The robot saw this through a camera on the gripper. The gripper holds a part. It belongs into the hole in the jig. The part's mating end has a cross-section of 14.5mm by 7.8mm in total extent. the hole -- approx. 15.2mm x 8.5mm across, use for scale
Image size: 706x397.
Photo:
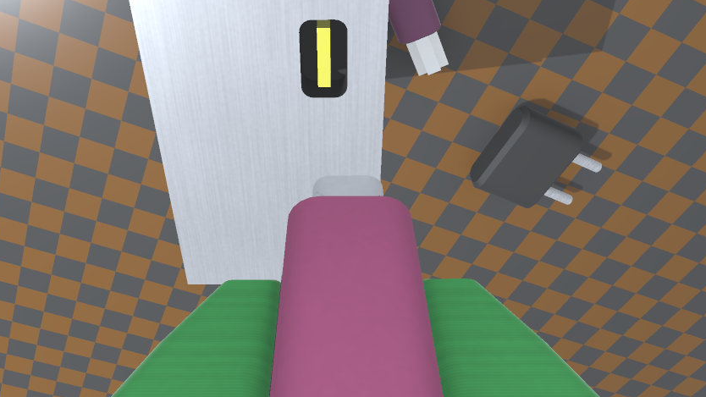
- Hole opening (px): [323, 60]
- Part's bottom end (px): [347, 224]
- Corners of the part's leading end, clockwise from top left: [312, 174], [383, 173], [378, 269], [315, 269]
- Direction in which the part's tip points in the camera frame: [0.00, -0.55, 0.83]
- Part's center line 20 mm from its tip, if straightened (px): [352, 372]
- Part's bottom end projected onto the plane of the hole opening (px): [342, 65]

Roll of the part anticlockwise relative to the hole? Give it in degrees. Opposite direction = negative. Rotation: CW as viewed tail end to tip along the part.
0

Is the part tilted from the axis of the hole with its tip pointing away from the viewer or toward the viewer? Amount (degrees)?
0 deg

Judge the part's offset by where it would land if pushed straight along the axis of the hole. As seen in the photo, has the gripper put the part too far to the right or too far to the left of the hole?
It has put it too far to the right.

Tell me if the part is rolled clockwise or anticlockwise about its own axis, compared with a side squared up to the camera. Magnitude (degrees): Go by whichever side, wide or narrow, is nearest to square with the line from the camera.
Clockwise, 2 deg

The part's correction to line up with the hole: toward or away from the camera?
Toward

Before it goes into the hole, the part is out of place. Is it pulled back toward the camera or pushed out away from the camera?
Pushed out
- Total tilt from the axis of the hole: 0 deg
